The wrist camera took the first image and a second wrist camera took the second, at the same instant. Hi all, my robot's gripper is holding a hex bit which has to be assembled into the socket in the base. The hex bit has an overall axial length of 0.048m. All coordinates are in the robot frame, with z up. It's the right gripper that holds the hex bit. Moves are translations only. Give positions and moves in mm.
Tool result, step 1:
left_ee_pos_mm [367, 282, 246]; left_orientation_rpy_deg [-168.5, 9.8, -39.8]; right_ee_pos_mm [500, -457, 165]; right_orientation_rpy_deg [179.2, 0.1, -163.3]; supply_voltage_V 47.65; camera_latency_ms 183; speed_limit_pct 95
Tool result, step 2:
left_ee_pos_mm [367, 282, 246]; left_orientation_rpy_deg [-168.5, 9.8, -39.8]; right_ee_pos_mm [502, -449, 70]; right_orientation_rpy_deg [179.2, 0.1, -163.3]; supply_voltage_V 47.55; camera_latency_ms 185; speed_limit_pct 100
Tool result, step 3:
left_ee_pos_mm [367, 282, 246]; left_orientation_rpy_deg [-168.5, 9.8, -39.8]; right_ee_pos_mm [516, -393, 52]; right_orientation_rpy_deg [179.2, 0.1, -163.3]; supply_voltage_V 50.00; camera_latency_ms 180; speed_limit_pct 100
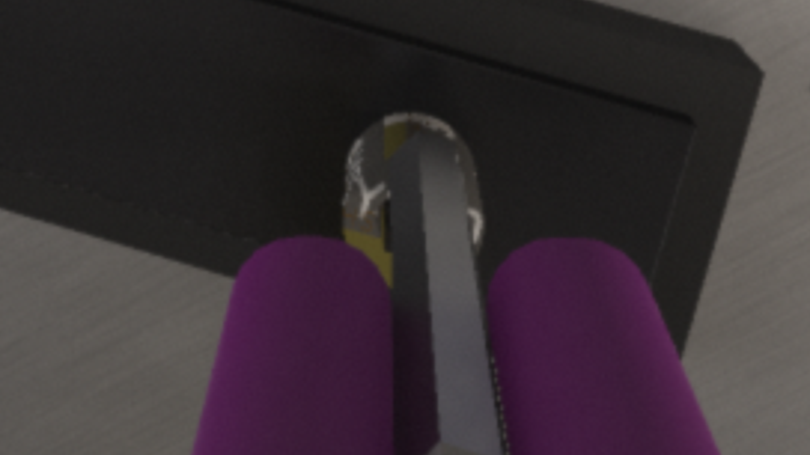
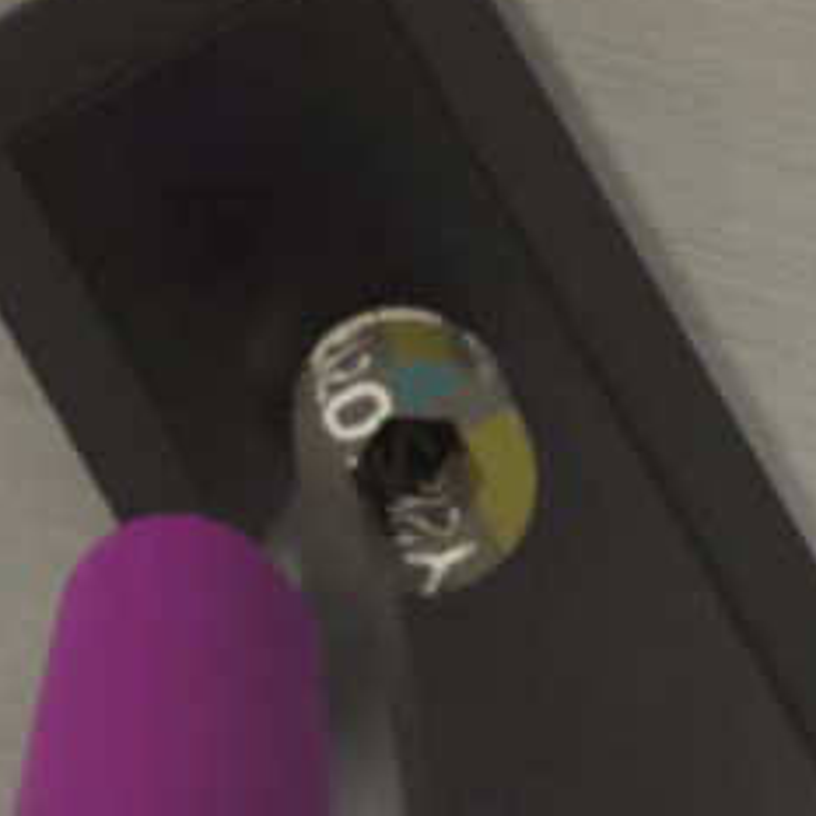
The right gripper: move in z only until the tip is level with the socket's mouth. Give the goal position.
[516, -393, 51]
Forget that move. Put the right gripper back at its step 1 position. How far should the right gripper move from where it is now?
[-16, -64, 113]
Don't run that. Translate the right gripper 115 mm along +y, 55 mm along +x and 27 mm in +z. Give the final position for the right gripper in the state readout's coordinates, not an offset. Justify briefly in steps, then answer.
Now at [516, -393, 52]
Move by [55, 115, 27]
x: 516 + 55 = 571
y: -393 + 115 = -278
z: 52 + 27 = 79
Answer: [571, -278, 79]
